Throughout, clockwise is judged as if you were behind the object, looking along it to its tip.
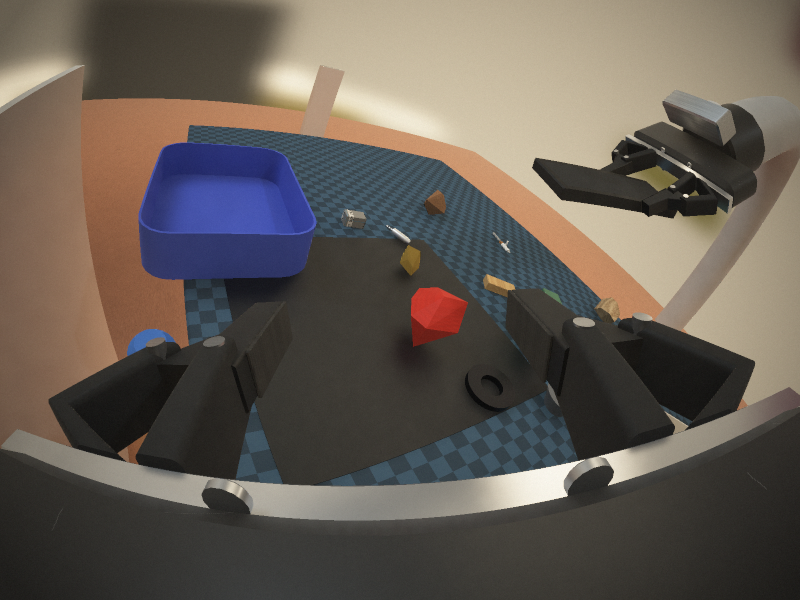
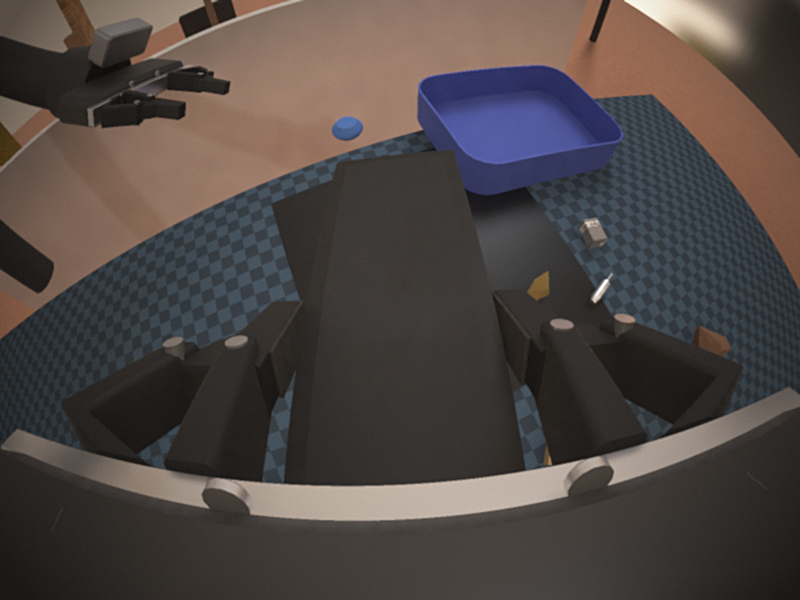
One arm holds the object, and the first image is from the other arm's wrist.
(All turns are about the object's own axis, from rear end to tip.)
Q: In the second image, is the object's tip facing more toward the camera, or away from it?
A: Away
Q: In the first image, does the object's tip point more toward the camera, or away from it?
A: Toward
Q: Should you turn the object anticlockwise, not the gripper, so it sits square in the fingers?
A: No
